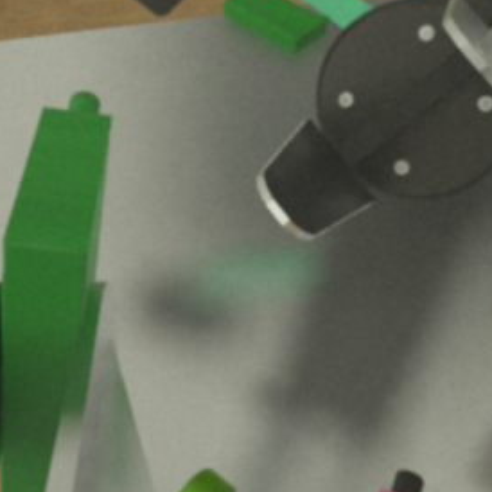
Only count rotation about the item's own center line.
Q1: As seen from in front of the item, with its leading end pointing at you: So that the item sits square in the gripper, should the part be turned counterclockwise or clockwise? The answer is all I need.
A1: Clockwise
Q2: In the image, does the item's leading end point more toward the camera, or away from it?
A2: Away
